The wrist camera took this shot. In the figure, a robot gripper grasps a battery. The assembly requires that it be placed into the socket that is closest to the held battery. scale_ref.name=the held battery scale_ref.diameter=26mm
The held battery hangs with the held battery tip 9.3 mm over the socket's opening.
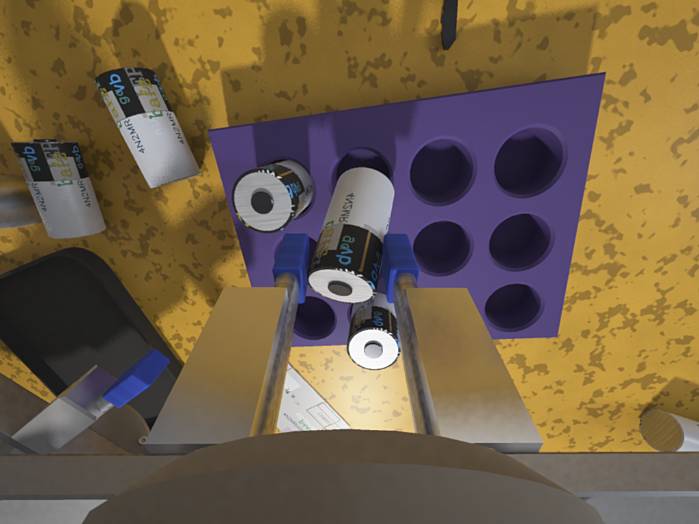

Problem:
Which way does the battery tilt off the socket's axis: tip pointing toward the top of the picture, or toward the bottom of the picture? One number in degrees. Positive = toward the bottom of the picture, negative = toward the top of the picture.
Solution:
-33.2
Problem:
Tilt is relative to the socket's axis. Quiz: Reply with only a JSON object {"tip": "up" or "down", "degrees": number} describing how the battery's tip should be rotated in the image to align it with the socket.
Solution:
{"tip": "down", "degrees": 33.2}
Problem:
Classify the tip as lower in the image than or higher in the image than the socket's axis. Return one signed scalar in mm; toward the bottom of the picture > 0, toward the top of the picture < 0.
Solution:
3
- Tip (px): (365, 190)
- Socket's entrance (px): (360, 181)
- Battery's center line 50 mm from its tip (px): (340, 287)
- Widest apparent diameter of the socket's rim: 62 px
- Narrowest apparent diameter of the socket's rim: 60 px
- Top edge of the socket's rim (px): (360, 149)
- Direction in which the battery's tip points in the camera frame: [0.21, -0.82, 0.53]
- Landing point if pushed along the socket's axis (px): (366, 187)
